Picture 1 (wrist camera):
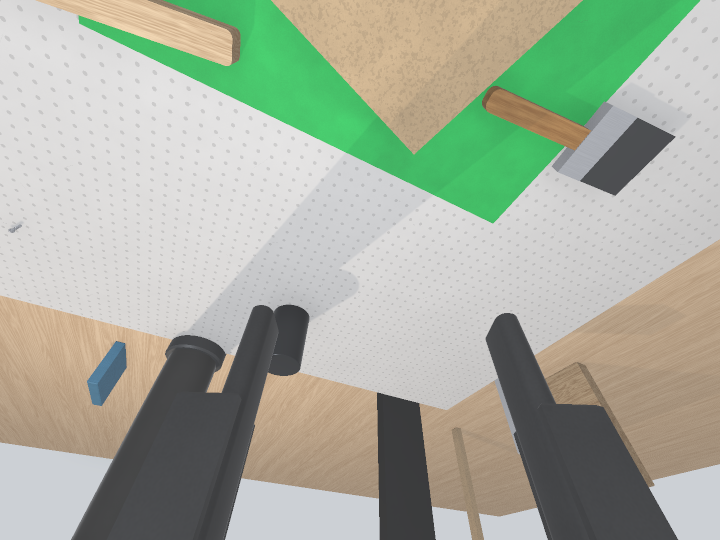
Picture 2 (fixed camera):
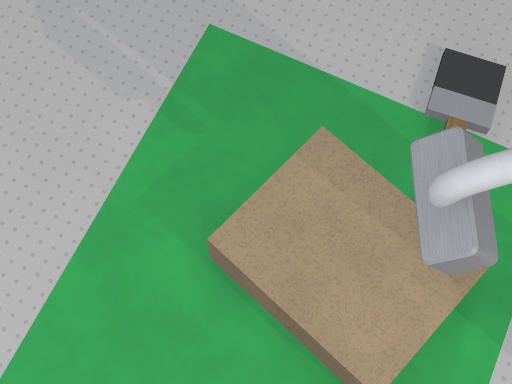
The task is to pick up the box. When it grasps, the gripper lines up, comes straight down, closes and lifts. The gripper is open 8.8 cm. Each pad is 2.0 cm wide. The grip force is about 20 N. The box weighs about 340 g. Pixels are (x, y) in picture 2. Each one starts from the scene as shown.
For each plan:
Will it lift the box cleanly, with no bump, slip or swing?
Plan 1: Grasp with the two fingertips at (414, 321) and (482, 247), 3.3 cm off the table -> No.
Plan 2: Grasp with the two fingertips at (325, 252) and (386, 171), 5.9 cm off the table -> No.
